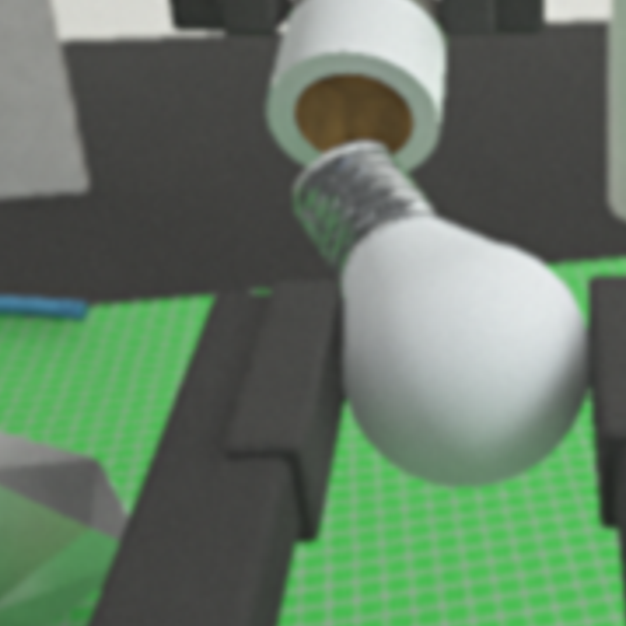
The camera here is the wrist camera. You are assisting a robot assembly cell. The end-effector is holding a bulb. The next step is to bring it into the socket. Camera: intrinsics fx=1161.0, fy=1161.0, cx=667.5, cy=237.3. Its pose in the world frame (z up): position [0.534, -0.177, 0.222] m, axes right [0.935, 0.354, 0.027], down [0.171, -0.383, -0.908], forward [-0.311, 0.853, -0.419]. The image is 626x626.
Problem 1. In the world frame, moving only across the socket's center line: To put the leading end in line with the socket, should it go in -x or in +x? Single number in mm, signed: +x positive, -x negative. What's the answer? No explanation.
0
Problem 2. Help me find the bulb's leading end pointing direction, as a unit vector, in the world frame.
[-0.79, 0.42, 0.44]
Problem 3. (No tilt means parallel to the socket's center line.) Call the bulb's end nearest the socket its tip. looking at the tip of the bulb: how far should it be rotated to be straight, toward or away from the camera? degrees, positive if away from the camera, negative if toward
+2°
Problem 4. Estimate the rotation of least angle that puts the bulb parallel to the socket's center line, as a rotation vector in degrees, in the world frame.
[-14, 5, -29]
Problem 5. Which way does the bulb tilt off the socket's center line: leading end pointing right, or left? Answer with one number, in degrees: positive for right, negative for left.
-33
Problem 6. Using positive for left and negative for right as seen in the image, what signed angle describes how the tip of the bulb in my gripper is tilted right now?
33°
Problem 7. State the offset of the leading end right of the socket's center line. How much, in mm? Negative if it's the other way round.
0
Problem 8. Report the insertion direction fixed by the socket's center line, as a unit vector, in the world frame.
[-0.42, 0.84, 0.35]
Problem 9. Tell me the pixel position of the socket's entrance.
[354, 119]
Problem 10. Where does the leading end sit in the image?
[342, 180]
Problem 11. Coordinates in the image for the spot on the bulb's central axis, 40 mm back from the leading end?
[511, 425]
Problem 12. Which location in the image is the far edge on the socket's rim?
[348, 162]
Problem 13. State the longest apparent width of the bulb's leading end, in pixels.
109 px
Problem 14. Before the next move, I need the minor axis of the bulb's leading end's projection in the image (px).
64 px
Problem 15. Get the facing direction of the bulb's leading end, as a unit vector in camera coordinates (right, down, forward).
[-0.58, -0.70, 0.42]
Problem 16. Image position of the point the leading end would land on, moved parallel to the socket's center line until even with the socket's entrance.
[352, 119]
